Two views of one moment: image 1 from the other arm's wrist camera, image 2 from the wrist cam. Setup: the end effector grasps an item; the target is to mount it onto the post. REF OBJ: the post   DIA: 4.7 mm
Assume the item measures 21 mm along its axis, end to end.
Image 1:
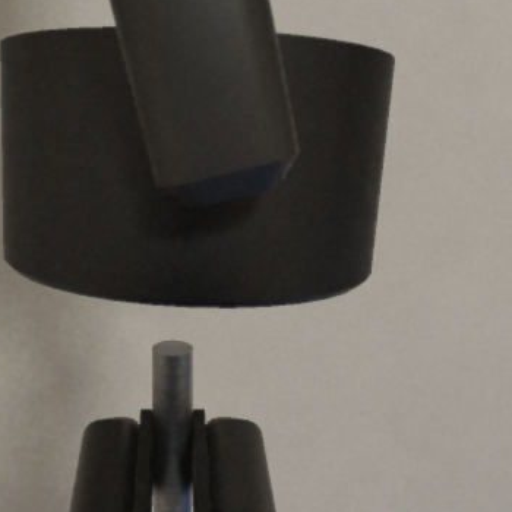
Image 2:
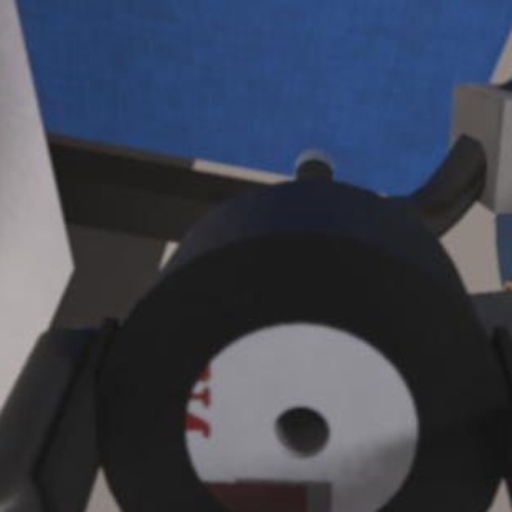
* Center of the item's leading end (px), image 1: [186, 260]
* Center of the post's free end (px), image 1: [172, 347]
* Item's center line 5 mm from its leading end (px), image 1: [188, 215]
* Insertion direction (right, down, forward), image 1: [0.00, 0.97, 0.25]
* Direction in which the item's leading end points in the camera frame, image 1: [-0.04, 0.98, 0.21]
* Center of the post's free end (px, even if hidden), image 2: [312, 306]
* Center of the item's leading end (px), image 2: [311, 331]
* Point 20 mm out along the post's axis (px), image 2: [311, 387]
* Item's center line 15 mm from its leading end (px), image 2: [304, 397]
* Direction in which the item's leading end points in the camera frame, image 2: [0.02, -0.19, 0.98]
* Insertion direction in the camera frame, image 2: [-0.01, -0.23, 0.97]
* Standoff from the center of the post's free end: 10.1 mm
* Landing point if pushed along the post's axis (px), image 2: [311, 296]
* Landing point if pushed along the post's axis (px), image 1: [185, 347]
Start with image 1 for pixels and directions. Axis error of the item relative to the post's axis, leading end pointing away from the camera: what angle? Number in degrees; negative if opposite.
-2
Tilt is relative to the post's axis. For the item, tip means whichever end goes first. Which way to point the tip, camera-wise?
Away from the camera.
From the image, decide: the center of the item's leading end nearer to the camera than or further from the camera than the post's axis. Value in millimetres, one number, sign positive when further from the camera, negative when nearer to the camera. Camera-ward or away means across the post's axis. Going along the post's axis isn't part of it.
+0.1
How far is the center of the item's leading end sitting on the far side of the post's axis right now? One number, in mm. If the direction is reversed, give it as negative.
+0.1
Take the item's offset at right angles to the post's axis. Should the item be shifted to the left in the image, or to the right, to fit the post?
It should be shifted to the left.
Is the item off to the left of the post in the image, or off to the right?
It's off to the right.
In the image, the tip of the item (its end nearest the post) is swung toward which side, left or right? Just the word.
left
